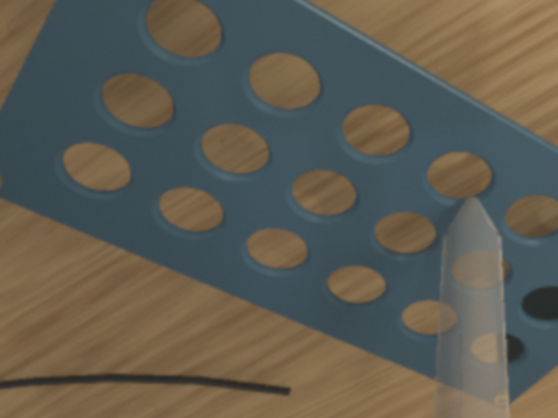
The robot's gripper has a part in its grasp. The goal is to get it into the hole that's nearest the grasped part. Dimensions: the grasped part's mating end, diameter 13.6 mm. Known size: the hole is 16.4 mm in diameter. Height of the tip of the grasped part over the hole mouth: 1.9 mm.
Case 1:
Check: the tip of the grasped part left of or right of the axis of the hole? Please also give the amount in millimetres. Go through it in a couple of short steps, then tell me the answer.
Tip at (472, 202), hole at (459, 179)
Gap along the axis ≈ 1.9 mm
Pushed straight in, it lands at (472, 196)
Its miss has a component of 13.2 px right
Scale that way ≈ 3.91 px/mm
Offset = 13.2 / 3.91 = 3.4 mm
=> Right, 3.4 mm

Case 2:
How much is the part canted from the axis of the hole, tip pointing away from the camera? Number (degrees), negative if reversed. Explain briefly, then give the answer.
If it were straight, the part would be seen about 46° from end-on
It's seen about 46° from end-on
Its rear end leans 46 - 46 = 0°
=> 0

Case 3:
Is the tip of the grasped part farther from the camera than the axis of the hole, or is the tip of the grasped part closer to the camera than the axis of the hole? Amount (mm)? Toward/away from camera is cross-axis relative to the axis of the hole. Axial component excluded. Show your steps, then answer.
Tip at (472, 202), hole at (459, 179)
Gap along the axis ≈ 1.9 mm
Pushed straight in, it lands at (472, 196)
Its miss has a component of 16.7 px farther from the camera
Scale that way ≈ 2.92 px/mm
Offset = 16.7 / 2.92 = 5.7 mm
=> Farther, 5.7 mm
